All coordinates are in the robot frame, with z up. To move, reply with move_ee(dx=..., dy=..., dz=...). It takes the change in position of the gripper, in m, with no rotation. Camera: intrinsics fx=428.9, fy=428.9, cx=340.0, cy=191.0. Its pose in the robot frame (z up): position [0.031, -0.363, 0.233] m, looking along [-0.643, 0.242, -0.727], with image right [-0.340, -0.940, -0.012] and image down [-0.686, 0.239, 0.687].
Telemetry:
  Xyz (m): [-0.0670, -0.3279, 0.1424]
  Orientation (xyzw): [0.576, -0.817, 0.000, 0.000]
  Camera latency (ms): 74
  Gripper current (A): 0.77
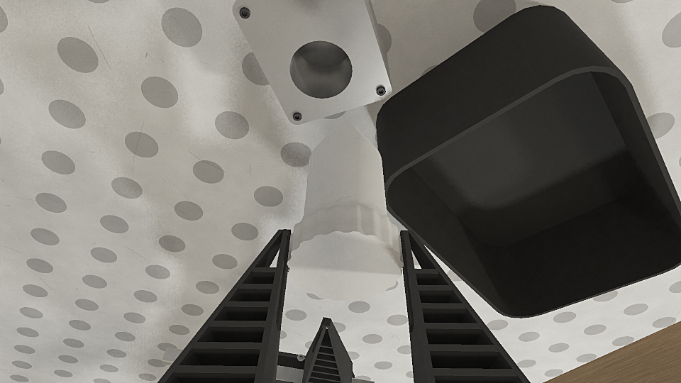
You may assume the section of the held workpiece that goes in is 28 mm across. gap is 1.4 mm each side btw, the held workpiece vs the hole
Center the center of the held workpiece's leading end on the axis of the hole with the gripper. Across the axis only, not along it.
move_ee(dx=0.0076, dy=0.0103, dz=0.0000)

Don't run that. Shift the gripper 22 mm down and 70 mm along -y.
move_ee(dx=0.0000, dy=-0.0700, dz=-0.0220)

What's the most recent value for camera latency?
74 ms
